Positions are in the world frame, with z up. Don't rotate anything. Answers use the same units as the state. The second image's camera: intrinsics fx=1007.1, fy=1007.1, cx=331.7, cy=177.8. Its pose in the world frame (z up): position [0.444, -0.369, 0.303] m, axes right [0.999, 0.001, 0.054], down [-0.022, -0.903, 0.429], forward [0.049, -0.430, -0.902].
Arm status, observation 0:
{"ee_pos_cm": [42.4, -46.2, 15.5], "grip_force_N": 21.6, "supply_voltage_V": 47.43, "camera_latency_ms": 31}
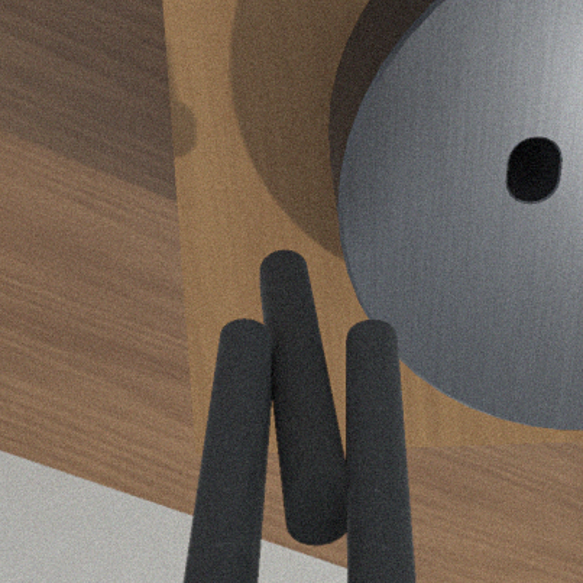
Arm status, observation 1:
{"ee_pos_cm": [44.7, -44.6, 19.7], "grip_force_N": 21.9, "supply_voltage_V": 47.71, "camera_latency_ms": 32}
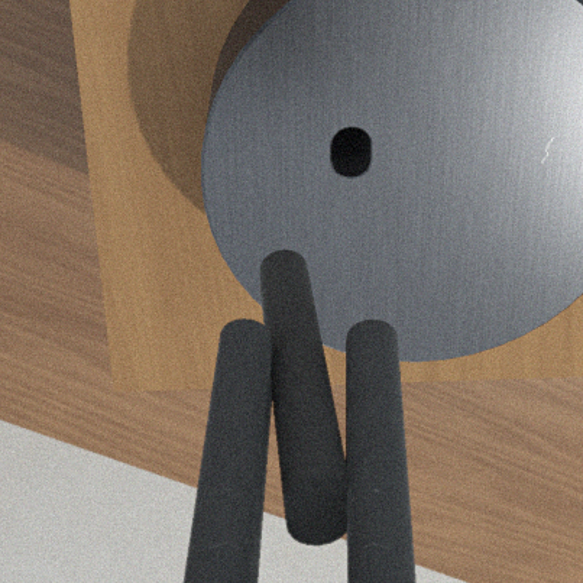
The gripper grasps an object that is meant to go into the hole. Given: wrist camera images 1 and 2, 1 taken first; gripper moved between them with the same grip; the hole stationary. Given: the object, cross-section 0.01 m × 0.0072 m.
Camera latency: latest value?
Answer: 32 ms
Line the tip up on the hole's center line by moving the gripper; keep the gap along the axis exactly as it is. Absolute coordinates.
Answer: [46.0, -44.5, 19.7]
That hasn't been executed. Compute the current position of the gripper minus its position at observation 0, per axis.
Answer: [2.3, 1.6, 4.2]
